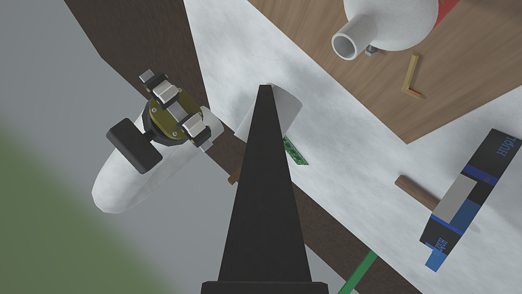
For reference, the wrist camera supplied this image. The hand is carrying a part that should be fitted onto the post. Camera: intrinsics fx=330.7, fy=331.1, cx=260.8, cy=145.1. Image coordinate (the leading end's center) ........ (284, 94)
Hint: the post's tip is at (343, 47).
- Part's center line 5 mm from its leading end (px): (278, 103)
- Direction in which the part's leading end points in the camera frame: [0.53, -0.85, 0.01]
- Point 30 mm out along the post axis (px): (303, 85)
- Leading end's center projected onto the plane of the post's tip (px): (337, 45)
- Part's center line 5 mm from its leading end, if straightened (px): (277, 101)

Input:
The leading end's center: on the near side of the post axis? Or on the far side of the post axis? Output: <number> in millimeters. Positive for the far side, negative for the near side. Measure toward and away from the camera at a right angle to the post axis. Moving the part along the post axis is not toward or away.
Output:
2.6

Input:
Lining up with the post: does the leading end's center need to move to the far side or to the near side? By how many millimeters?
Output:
Near side, 2.6 mm

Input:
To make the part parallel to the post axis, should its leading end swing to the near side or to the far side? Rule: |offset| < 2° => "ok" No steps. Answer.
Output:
Far side

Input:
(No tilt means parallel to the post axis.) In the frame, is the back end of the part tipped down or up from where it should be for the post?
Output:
down

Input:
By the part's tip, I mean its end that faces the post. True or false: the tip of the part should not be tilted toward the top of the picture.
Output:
True
